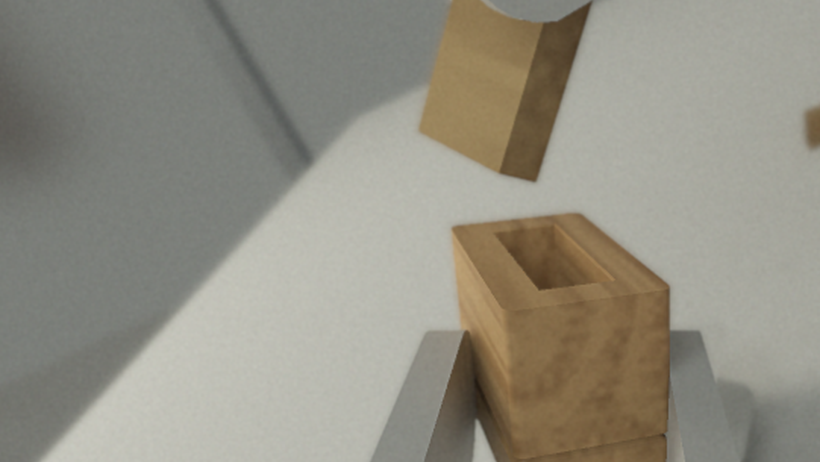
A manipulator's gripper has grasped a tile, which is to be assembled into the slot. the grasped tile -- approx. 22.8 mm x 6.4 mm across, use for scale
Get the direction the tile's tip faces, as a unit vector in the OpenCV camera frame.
[-0.32, 0.90, 0.29]
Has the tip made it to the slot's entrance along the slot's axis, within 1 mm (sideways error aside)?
No
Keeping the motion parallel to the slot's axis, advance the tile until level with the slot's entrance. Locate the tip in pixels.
(478, 209)
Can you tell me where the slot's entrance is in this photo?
(547, 253)
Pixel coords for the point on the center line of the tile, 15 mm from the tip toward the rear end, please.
(504, 48)
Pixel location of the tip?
(473, 157)
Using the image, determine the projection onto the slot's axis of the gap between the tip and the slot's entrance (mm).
7.5 mm
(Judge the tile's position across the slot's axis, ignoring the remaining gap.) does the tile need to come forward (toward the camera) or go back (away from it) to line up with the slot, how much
forward, 22.9 mm
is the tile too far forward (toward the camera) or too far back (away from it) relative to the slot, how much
too far back, 22.9 mm
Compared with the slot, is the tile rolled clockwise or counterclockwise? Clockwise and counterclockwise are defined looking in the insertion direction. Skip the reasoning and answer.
Counterclockwise
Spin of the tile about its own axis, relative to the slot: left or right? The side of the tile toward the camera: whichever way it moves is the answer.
Right
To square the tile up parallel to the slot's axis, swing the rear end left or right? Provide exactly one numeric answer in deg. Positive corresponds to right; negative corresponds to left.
-21
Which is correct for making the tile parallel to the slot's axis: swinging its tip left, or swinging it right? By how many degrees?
Right, 21°
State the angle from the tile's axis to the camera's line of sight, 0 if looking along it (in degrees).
84°
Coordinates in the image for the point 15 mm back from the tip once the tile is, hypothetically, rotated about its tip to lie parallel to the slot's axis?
(464, 42)
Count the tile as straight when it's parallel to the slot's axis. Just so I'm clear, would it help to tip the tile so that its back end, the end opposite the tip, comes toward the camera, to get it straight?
Yes
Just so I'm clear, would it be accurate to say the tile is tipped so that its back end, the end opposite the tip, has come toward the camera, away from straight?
No
